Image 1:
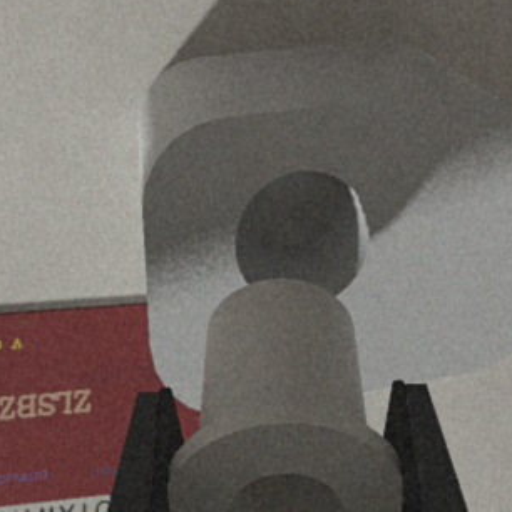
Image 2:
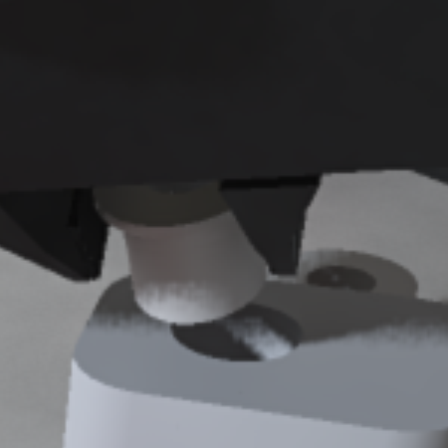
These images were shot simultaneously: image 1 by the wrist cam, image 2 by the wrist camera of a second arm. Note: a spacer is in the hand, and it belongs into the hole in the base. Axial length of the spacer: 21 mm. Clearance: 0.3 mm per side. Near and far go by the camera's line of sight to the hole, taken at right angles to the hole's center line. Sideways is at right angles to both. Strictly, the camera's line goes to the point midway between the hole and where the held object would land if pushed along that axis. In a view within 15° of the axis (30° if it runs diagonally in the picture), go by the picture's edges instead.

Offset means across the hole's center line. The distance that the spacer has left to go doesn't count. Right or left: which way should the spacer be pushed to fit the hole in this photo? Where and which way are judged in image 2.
It should be pushed to the right.
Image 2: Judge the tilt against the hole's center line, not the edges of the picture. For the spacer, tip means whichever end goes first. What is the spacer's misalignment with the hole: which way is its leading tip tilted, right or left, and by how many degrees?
Right, 12 degrees
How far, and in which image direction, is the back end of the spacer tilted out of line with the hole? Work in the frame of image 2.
12° to the left
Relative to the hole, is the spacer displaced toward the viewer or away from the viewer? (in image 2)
Toward the viewer
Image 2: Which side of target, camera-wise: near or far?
Near.
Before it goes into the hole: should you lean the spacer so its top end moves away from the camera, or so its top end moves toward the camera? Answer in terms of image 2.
away
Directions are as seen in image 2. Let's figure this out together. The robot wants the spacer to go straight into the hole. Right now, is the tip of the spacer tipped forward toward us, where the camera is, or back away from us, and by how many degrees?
Back away from us, 16 degrees.
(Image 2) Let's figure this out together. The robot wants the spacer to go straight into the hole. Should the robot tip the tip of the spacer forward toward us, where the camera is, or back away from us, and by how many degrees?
Forward toward us, 16 degrees.
